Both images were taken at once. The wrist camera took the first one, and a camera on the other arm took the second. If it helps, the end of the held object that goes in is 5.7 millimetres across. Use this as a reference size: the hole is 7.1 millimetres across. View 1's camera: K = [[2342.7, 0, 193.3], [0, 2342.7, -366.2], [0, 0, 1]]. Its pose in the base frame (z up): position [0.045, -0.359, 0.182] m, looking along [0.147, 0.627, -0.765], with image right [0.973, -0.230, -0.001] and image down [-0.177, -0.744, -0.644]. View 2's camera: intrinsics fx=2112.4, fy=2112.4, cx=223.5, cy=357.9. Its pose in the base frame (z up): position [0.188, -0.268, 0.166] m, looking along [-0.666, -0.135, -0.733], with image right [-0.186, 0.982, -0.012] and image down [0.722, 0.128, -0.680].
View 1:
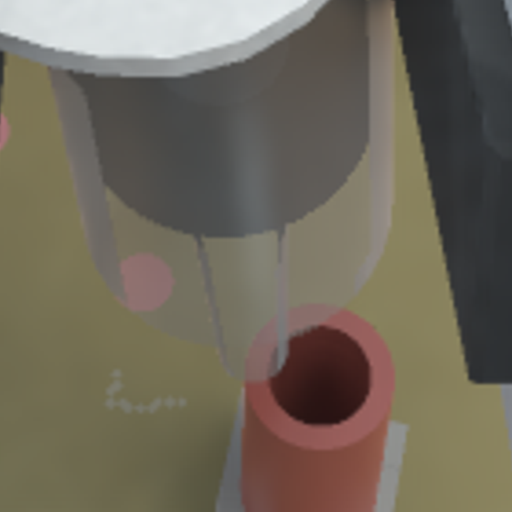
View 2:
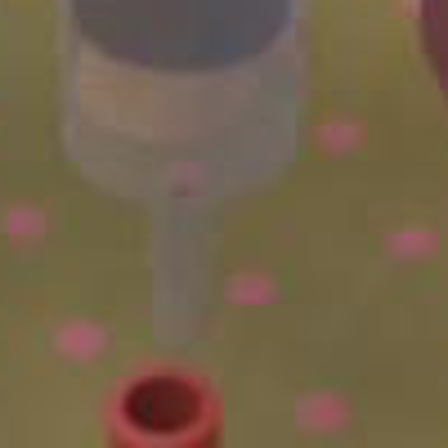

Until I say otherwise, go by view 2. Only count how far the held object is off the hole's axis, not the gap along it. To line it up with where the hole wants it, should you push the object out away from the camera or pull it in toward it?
Pull in

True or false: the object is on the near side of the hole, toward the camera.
False

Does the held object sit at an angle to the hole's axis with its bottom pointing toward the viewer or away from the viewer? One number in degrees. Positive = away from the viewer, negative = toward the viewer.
-3

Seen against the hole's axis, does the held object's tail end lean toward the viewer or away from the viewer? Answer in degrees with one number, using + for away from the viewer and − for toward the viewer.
3

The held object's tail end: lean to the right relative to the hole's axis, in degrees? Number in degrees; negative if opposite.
2

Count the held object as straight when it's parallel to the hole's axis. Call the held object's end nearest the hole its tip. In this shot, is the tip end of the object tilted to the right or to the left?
It's tilted to the left.

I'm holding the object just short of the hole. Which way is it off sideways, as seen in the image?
Right.

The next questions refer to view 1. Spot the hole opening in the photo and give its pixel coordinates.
(319,375)

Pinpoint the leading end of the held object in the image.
(252,349)

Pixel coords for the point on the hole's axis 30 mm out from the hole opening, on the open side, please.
(340,169)

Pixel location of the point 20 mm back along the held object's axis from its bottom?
(237,213)

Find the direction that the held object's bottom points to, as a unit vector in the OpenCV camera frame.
[0.06, 0.64, 0.76]

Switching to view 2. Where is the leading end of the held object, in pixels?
(181,332)

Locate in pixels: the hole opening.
(162,404)

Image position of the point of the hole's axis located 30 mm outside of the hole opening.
(149,148)

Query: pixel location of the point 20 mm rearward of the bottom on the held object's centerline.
(180,152)

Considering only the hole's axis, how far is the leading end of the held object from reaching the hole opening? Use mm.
5 mm

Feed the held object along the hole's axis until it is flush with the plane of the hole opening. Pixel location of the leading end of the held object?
(182,368)

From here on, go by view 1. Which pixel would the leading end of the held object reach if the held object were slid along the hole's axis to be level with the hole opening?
(251,377)
